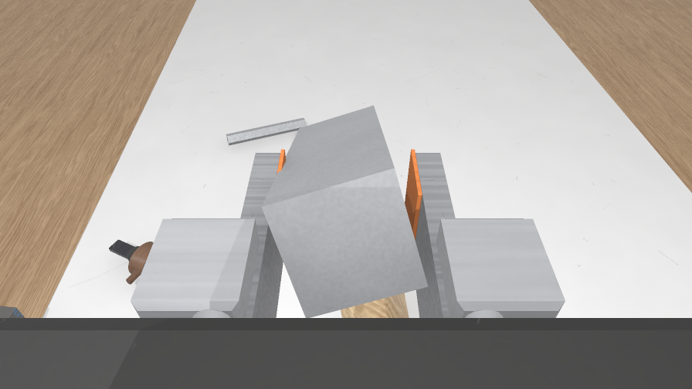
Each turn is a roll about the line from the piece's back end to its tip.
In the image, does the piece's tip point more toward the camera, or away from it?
away
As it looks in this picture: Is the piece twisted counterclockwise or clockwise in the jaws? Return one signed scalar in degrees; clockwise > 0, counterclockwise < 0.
-17
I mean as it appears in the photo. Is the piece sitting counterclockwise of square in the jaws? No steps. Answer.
yes
